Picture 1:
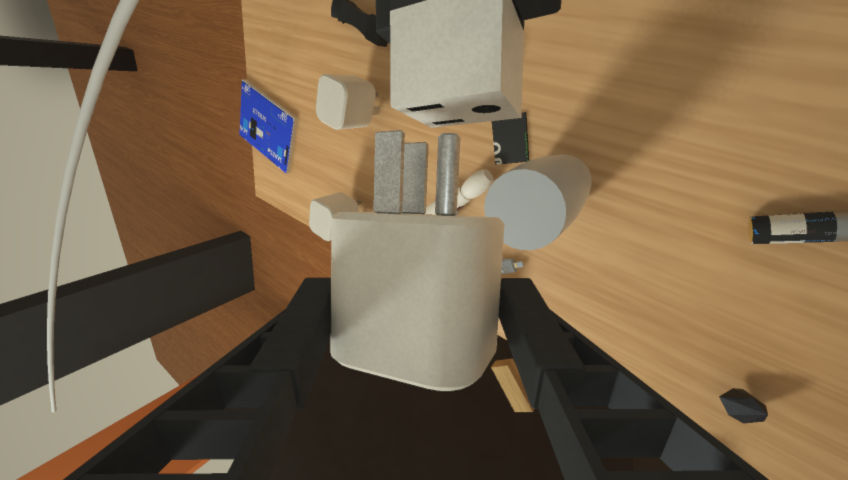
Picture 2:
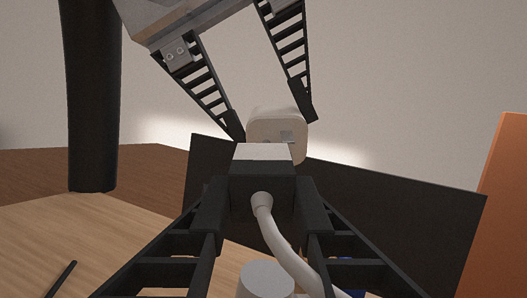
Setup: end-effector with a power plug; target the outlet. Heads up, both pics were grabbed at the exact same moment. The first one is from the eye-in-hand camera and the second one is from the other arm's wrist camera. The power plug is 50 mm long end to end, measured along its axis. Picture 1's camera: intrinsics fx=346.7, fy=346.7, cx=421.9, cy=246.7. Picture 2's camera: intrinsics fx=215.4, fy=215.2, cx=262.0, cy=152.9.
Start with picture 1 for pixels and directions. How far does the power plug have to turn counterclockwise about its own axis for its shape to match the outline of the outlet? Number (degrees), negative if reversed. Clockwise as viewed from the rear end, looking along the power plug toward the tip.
2

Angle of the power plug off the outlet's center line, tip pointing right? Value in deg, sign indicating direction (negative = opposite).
2

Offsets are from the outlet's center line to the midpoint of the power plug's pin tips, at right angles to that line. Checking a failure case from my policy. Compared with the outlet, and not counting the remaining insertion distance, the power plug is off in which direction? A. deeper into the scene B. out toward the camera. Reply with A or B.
A

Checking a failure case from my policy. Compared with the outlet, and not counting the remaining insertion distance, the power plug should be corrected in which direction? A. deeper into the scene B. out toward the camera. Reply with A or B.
B
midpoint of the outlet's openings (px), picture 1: (459, 112)
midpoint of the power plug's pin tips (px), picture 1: (424, 136)
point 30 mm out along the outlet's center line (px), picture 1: (457, 250)
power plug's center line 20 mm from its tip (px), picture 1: (421, 226)
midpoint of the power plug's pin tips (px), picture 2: (277, 155)
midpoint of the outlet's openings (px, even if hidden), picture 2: (262, 162)
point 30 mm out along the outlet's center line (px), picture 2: (262, 141)
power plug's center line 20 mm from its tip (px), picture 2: (276, 141)
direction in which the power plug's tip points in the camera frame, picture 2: [-0.03, 0.40, -0.92]
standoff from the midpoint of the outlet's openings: 5 mm
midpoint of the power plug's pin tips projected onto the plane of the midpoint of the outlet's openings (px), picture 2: (278, 159)
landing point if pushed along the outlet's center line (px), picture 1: (424, 114)

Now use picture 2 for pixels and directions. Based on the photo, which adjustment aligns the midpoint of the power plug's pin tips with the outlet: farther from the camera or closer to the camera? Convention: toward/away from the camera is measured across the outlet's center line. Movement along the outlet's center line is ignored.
farther
